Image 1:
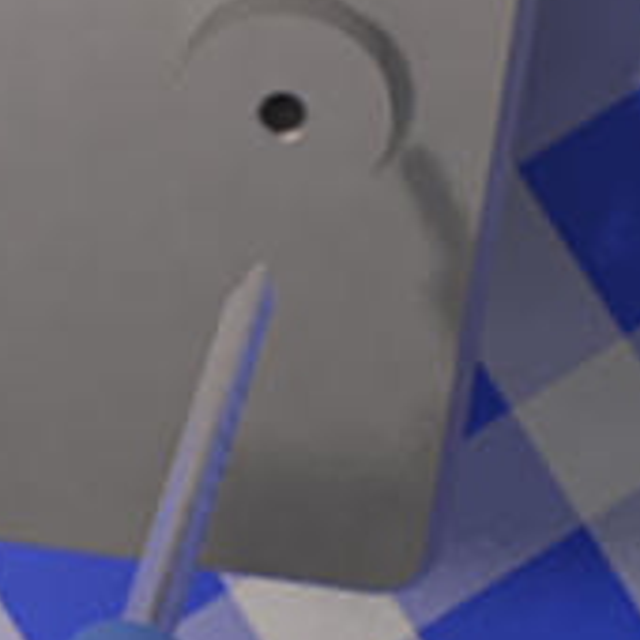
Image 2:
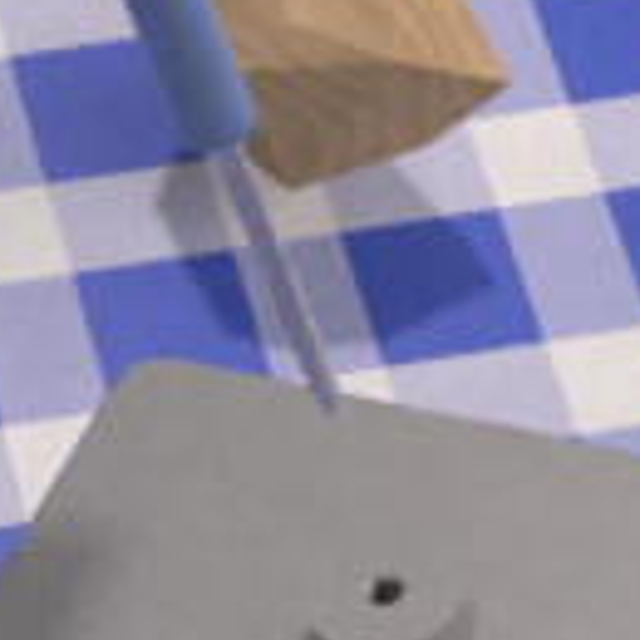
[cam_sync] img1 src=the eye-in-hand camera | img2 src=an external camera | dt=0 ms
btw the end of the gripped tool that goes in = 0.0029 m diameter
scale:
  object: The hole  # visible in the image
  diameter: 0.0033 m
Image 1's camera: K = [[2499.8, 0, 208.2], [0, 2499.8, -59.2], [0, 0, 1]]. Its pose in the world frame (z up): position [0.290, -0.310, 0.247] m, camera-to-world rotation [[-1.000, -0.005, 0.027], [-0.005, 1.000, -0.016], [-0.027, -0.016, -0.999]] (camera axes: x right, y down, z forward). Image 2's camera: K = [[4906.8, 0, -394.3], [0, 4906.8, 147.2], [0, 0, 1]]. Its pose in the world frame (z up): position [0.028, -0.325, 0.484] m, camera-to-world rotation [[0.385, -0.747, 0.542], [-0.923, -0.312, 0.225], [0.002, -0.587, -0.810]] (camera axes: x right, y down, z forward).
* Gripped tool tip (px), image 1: [264, 265]
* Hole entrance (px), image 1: [282, 116]
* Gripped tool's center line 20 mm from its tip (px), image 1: [198, 471]
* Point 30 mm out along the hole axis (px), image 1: [259, 320]
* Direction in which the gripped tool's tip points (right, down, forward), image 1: [0.21, -0.48, 0.85]
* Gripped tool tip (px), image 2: [339, 423]
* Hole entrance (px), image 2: [384, 590]
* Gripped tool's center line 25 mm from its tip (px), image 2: [256, 219]
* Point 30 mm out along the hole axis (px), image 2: [314, 389]
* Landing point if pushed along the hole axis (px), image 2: [398, 592]
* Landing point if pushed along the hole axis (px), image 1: [282, 98]
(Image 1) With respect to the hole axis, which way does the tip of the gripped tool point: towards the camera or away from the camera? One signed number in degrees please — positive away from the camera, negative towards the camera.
-9
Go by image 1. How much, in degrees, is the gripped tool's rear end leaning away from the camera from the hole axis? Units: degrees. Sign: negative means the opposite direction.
+9
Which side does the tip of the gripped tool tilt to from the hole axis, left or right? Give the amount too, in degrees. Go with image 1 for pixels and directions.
7° right
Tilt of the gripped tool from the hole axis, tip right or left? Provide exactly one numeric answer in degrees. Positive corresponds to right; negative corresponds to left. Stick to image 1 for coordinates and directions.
+7
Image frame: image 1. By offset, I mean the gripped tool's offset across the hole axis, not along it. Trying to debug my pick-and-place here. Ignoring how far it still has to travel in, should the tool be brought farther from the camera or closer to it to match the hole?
Farther
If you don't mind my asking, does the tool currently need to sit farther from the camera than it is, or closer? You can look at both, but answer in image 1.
farther
